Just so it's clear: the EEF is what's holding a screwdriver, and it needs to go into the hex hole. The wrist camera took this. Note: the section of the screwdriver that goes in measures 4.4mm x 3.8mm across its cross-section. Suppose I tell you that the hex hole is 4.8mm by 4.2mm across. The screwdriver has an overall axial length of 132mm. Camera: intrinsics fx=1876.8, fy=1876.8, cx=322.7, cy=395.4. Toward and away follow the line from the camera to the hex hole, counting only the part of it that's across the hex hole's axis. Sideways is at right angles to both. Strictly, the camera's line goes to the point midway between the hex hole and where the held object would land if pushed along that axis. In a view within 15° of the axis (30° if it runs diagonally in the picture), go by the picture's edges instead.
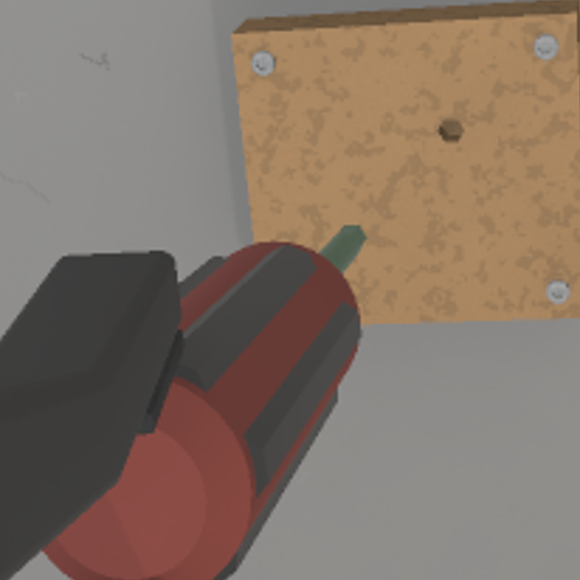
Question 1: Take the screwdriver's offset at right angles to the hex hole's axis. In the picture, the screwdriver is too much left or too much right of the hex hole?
Too much left
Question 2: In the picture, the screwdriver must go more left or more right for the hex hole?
More right
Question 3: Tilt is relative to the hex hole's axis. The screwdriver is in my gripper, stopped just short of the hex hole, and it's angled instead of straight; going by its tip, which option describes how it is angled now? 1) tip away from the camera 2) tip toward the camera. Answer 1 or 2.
1
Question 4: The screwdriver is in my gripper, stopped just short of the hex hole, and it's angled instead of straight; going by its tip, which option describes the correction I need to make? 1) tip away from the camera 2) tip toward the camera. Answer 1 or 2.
2
